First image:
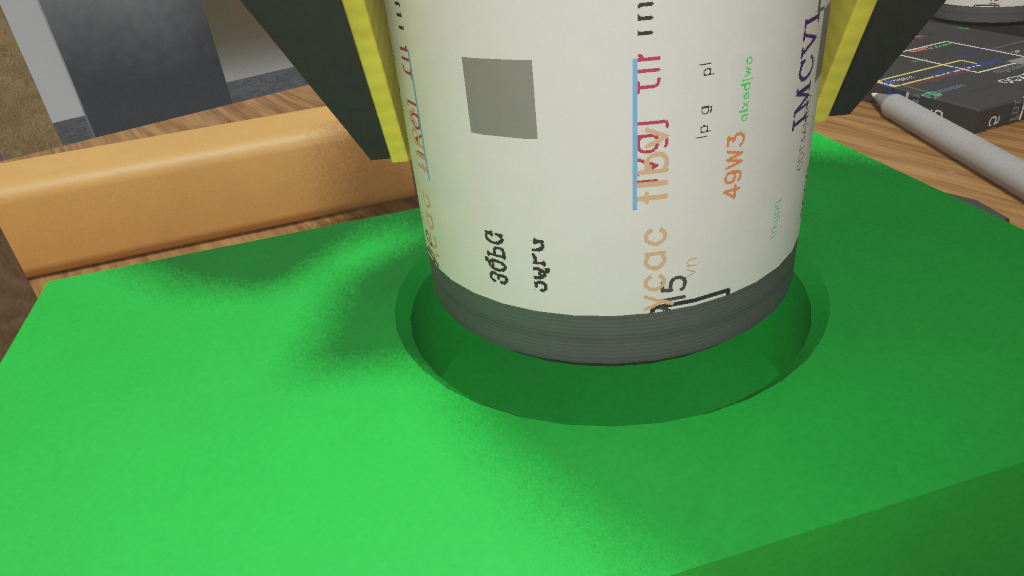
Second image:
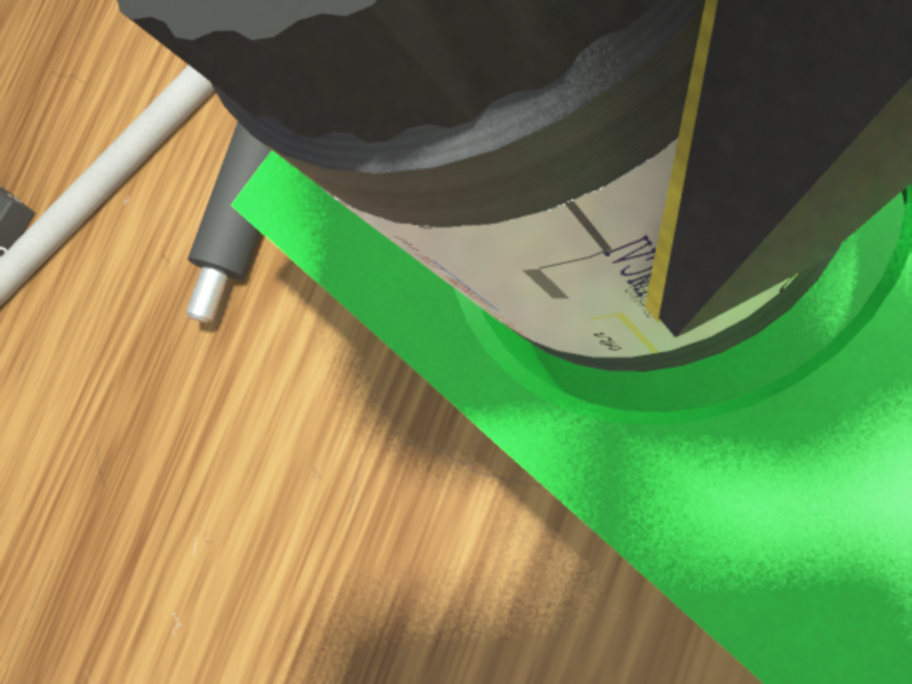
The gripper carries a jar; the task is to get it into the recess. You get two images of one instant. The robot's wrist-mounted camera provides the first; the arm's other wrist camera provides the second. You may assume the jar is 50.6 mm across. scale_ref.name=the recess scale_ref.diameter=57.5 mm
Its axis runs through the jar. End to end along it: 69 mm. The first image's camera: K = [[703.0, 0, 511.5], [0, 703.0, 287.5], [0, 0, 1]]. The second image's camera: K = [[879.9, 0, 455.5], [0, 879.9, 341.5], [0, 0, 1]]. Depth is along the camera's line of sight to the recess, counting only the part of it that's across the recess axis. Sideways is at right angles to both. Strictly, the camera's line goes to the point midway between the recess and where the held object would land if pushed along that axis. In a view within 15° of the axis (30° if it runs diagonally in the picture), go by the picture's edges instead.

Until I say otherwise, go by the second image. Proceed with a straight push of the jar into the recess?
Yes. It's lined up and straight, so push it straight in.
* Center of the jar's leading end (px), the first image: (606, 267)
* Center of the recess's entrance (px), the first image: (602, 281)
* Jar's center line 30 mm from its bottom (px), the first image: (601, 58)
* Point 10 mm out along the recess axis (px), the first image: (601, 220)
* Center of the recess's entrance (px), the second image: (658, 191)
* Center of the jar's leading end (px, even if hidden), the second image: (647, 185)
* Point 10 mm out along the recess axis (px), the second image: (637, 156)
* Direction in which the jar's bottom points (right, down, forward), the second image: [0.45, 0.28, 0.85]
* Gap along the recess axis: 2.0 mm
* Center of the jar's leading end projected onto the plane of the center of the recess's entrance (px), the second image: (651, 191)
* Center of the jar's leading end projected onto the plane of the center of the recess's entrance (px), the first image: (606, 278)
